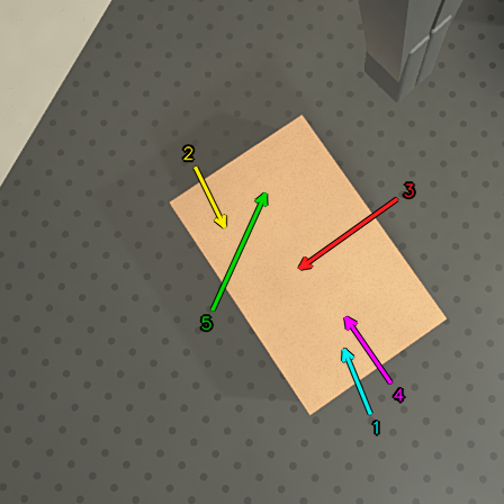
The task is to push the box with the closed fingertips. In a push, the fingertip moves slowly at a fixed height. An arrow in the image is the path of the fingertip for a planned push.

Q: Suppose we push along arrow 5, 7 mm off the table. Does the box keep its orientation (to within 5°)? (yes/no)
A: no
